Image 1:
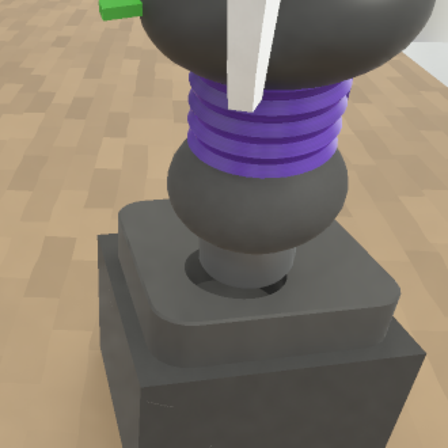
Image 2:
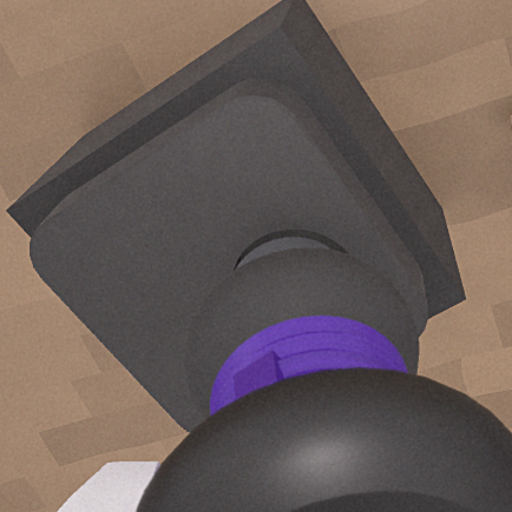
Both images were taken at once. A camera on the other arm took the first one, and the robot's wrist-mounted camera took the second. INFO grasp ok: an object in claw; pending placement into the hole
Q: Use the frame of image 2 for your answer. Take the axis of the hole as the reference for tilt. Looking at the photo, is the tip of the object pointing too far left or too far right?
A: It's pointing too far left.
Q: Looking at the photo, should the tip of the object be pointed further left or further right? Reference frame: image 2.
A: It should be pointed further right.
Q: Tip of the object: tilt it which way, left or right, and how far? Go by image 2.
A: 10° to the right
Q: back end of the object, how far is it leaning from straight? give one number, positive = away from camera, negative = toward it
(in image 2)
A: -2°
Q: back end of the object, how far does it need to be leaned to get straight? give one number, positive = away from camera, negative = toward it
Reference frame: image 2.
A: +2°
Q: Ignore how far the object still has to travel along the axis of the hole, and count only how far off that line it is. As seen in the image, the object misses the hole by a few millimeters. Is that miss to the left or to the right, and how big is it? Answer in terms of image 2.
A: To the left, 1.5 mm
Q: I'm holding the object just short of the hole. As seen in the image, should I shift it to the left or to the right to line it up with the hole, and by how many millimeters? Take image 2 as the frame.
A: To the right, 1.5 mm
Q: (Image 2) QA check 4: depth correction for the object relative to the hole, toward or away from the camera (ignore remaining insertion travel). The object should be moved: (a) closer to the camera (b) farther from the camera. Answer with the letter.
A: b
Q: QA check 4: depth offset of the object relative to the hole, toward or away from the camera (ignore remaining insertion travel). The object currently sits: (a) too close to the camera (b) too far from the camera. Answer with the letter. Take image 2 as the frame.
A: a
